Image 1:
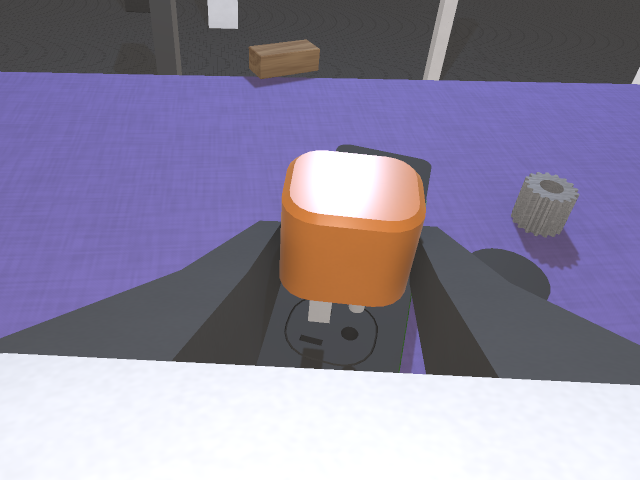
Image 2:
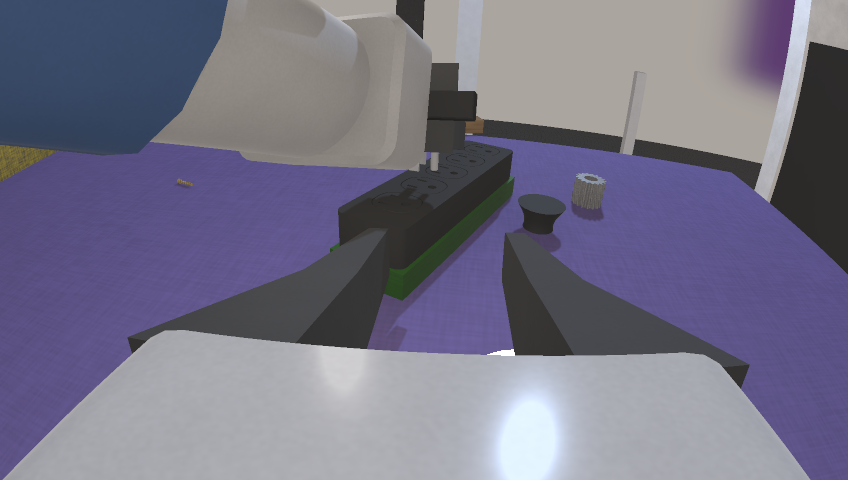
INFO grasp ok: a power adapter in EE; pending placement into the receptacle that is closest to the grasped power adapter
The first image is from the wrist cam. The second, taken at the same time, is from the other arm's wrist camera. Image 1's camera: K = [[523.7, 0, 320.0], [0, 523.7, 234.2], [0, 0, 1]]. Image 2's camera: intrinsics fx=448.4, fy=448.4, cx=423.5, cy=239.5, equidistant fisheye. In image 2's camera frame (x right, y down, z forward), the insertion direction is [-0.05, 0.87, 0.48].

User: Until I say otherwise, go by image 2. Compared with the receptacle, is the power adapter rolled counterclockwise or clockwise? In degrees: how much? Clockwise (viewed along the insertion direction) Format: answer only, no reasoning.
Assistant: 10 deg counterclockwise

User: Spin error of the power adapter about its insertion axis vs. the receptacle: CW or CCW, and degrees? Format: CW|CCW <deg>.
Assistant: CCW 10

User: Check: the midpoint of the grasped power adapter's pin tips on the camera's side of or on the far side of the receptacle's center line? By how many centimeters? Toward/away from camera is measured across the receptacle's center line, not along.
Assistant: 0.1 cm to the camera's side

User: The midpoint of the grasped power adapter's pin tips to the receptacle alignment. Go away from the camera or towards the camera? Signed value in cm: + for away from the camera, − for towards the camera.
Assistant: +0.1
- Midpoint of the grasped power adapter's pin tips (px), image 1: (337, 306)
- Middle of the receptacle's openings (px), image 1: (331, 329)
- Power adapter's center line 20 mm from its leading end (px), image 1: (343, 259)
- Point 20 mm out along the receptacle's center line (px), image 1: (338, 284)
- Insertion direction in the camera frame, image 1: [-0.09, 0.76, 0.64]
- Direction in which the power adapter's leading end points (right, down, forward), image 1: [-0.07, 0.73, 0.67]
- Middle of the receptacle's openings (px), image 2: (424, 185)
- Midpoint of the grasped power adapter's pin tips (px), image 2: (425, 168)
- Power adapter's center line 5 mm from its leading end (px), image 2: (425, 161)
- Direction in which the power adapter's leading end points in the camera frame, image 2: [-0.03, 0.85, 0.52]
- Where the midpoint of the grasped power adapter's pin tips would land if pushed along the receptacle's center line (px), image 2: (424, 185)
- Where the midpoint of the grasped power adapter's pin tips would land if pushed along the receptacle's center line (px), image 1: (333, 331)

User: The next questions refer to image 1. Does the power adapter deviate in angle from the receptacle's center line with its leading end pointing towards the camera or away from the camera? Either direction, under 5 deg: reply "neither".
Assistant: neither
